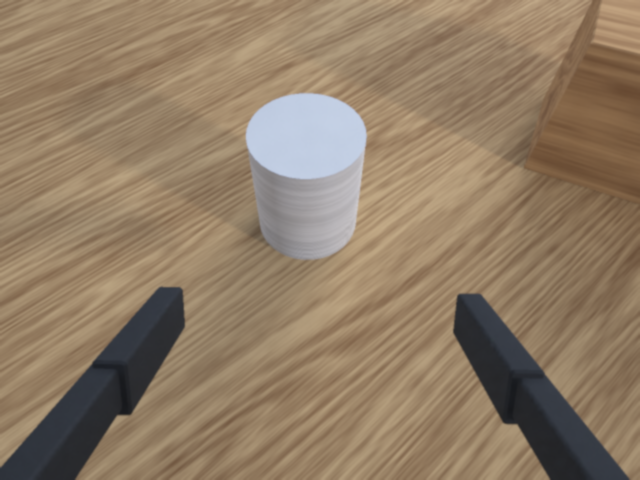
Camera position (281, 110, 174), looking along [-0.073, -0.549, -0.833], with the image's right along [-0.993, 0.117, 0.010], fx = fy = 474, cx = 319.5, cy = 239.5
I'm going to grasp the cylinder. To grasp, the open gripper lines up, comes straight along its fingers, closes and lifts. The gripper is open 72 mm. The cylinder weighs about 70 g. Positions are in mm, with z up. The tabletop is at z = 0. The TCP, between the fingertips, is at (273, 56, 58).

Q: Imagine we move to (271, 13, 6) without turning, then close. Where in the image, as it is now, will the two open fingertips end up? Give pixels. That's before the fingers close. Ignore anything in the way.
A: (224, 265) and (400, 269)

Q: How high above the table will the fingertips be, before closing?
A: 6 mm

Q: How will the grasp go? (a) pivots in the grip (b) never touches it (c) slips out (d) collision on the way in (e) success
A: b

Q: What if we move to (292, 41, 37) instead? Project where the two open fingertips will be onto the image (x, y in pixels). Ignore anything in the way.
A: (144, 299) and (369, 304)

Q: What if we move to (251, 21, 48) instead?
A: (266, 218) and (485, 222)

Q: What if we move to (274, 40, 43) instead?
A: (194, 281) and (425, 286)

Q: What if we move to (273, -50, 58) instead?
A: (195, 60) and (380, 64)
